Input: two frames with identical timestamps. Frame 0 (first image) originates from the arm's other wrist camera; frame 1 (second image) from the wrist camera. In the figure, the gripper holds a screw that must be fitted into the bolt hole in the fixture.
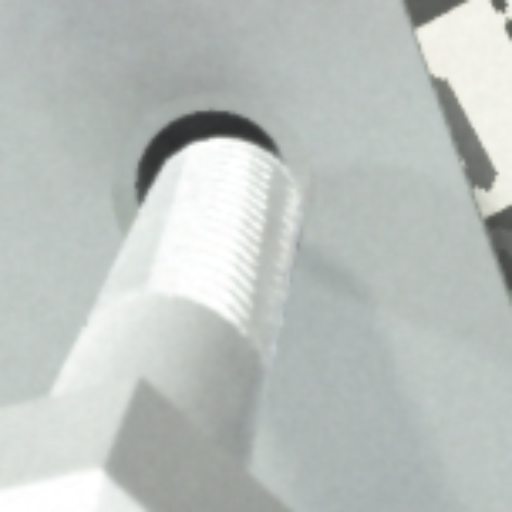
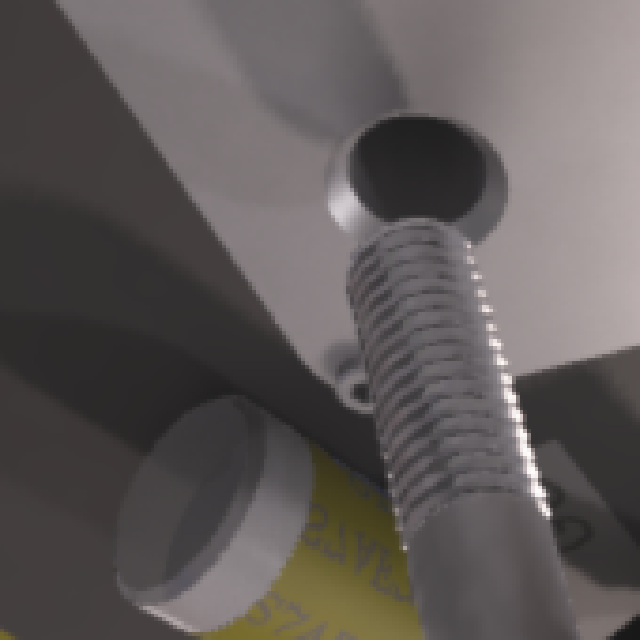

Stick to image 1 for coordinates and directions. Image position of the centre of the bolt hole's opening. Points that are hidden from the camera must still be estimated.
(213, 191)
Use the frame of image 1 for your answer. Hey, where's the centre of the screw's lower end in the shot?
(227, 209)
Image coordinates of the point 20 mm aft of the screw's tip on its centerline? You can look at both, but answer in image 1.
(191, 313)
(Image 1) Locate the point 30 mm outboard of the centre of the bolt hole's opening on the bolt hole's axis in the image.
(251, 333)
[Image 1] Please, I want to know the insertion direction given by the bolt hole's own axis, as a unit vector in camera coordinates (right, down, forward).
[0.00, -0.20, 0.98]
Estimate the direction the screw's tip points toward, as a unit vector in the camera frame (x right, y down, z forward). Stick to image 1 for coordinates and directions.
[0.21, -0.23, 0.95]
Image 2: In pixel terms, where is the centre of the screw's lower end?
(409, 269)
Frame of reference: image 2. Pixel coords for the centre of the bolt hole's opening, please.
(416, 189)
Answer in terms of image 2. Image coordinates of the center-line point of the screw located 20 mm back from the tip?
(452, 441)
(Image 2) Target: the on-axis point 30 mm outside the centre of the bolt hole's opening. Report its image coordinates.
(406, 454)
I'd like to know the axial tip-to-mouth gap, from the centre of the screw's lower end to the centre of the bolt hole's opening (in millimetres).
8
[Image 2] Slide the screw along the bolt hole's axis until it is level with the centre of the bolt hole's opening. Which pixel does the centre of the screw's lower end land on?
(412, 200)
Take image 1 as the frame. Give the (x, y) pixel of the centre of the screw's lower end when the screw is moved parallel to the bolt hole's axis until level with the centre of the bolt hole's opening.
(218, 176)
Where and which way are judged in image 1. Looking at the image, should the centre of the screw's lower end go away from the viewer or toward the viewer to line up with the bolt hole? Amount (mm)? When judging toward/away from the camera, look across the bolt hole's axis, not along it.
1 mm away
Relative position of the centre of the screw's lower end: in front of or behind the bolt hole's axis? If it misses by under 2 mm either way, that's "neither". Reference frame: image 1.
neither
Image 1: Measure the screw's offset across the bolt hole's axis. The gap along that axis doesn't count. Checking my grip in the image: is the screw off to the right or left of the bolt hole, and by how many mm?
Right, 1 mm
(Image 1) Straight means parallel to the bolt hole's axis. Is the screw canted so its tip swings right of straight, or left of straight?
Right
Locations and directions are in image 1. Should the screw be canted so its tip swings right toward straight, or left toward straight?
Left
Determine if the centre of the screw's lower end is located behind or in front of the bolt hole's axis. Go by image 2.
behind
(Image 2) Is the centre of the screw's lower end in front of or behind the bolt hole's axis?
behind
